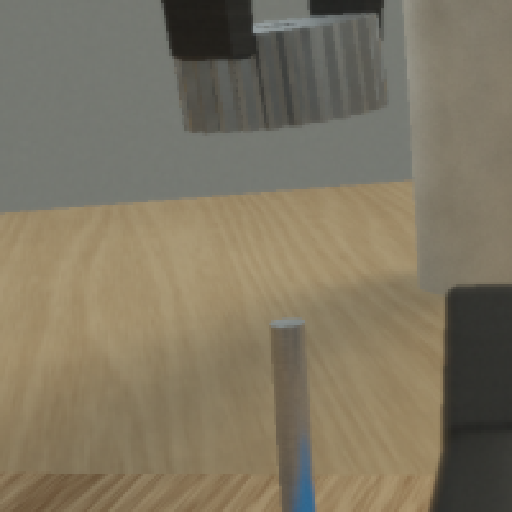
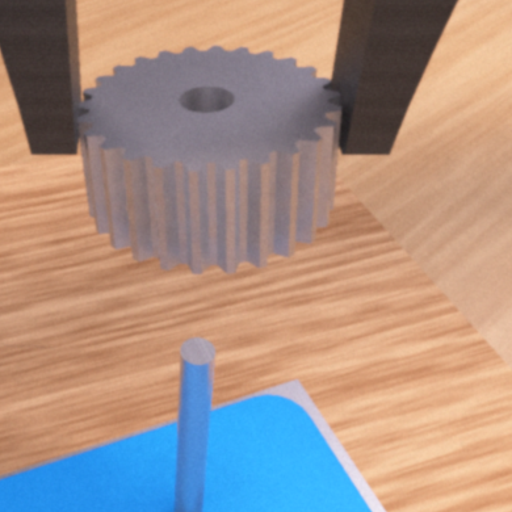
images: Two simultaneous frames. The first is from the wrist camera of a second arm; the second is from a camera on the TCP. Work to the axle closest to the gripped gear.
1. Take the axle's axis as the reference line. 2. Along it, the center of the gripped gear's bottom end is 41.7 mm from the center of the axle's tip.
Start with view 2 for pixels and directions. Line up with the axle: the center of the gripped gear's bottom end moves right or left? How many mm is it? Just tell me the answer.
0.3 mm left

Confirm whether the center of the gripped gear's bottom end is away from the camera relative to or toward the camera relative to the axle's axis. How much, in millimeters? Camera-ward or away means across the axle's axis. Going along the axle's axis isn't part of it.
3.1 mm toward

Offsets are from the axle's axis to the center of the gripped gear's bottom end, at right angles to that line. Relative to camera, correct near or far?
Far

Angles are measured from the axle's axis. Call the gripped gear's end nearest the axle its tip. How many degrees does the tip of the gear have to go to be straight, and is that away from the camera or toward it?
2°, away from the camera
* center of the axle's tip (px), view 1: (287, 322)
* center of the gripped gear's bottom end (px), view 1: (287, 115)
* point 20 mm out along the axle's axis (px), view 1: (281, 224)
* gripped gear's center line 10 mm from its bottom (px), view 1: (280, 64)
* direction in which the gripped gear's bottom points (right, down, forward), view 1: [0.11, 0.98, 0.17]
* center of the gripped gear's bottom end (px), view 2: (209, 194)
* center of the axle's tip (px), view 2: (197, 351)
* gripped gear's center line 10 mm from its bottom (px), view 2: (207, 141)
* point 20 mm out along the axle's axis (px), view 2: (202, 277)
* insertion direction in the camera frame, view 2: [0.00, 0.82, 0.57]
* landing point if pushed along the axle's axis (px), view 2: (198, 363)
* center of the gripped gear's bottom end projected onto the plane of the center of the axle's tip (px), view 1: (300, 323)

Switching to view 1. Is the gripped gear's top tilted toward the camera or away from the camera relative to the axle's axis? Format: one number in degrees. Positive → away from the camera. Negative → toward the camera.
-2

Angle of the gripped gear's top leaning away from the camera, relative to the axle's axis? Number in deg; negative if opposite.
-2
